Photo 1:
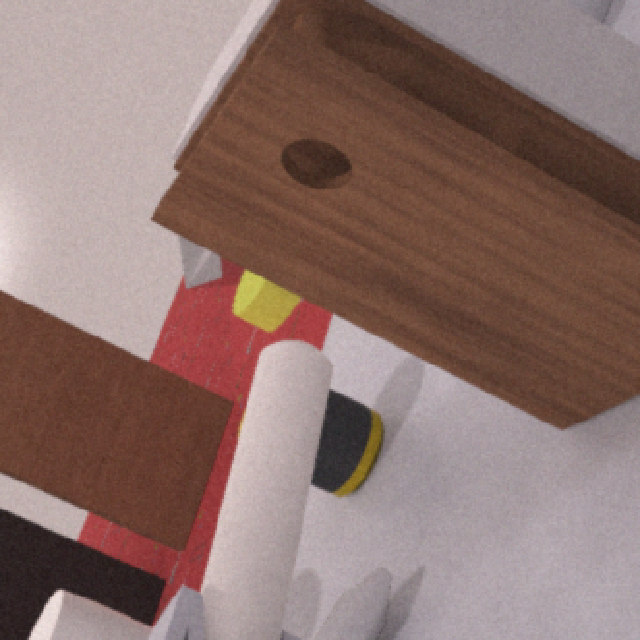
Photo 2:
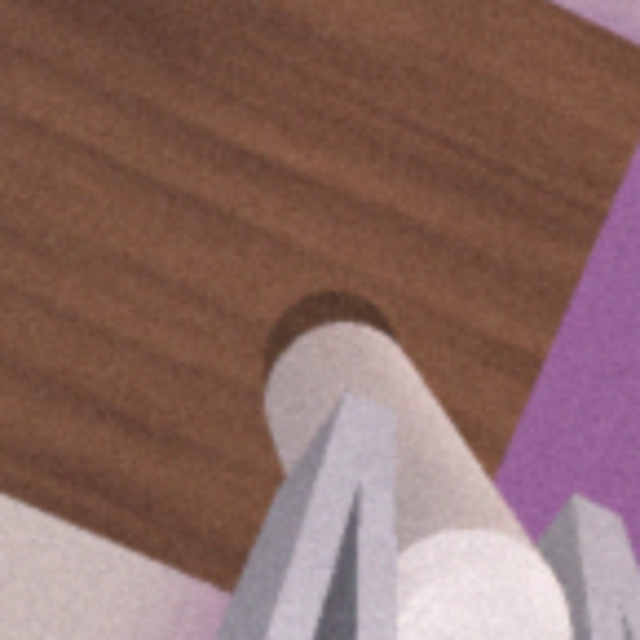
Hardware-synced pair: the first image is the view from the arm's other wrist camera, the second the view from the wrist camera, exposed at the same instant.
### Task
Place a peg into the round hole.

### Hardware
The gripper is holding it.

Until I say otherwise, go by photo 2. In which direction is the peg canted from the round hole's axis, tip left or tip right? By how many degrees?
4.7° right
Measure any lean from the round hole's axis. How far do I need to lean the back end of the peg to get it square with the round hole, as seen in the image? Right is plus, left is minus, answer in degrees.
4.7°
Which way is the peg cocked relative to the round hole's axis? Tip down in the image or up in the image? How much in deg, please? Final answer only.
5.1° up
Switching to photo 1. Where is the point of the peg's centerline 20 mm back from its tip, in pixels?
(268, 485)
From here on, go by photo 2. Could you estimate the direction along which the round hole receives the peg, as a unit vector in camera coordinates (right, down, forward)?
[-0.26, 0.14, 0.96]
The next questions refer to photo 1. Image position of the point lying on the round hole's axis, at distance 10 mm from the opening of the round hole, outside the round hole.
(299, 215)
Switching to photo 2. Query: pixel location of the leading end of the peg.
(339, 395)
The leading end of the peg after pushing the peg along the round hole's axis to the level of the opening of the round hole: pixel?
(260, 342)
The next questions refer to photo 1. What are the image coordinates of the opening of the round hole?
(316, 165)
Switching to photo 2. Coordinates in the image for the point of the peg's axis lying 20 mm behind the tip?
(378, 472)
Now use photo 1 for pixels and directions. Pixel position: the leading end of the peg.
(297, 356)
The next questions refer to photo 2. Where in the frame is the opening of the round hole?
(330, 361)
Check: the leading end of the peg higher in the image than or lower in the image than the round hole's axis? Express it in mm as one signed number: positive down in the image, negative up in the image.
-1.7
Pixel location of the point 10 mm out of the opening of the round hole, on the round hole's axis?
(356, 377)
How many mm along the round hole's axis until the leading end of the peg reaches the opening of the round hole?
32.2 mm
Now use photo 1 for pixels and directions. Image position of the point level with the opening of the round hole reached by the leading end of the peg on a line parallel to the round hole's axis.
(352, 180)
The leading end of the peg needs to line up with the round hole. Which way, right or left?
Left
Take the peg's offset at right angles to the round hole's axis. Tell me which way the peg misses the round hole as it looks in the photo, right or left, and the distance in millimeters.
Right, 5.9 millimeters
